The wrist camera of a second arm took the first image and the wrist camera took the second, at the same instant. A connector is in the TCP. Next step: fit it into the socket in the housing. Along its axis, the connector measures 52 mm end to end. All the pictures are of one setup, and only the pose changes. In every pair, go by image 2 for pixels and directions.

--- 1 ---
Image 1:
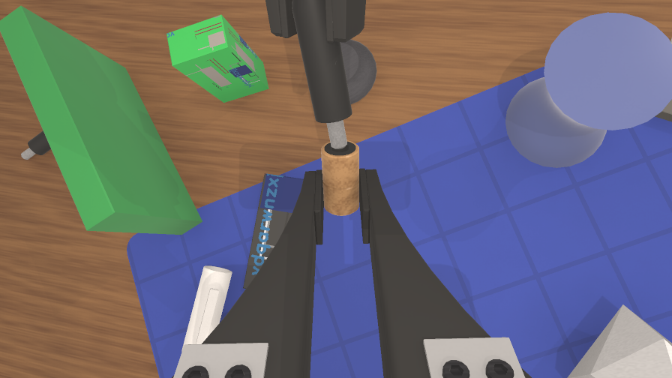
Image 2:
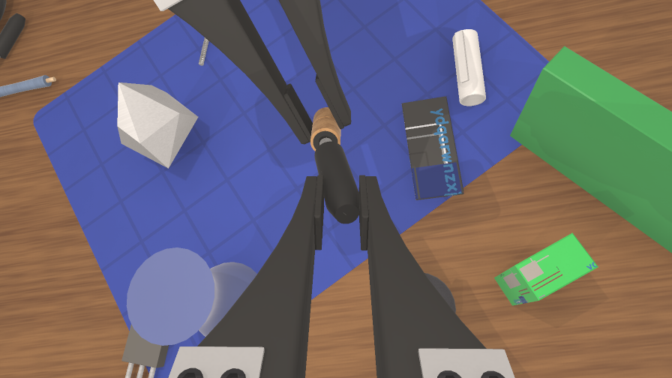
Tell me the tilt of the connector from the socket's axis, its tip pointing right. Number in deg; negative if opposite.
-9
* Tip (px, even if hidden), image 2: (325, 142)
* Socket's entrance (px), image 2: (325, 142)
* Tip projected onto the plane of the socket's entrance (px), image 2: (325, 142)

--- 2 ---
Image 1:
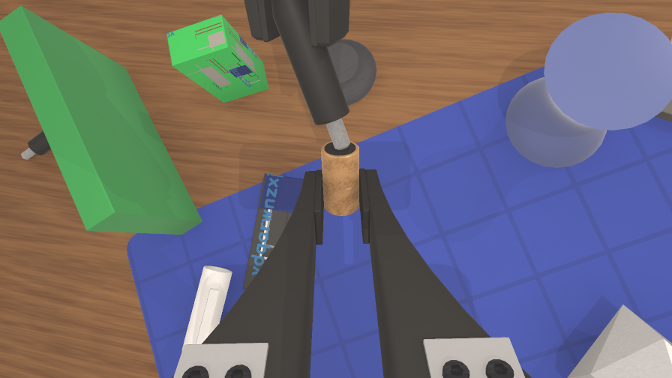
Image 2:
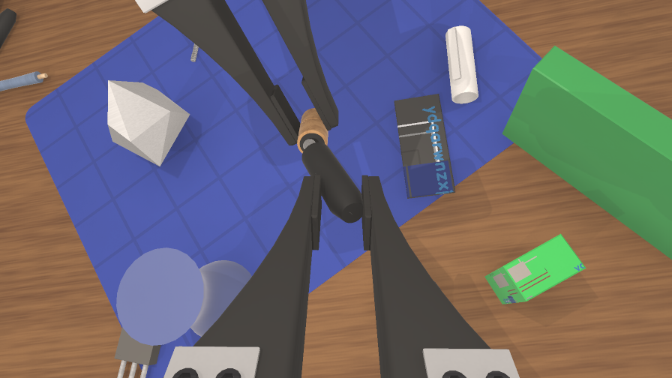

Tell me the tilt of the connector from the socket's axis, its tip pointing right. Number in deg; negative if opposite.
-19
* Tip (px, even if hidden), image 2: (308, 144)
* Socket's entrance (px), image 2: (312, 144)
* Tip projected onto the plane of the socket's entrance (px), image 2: (308, 143)
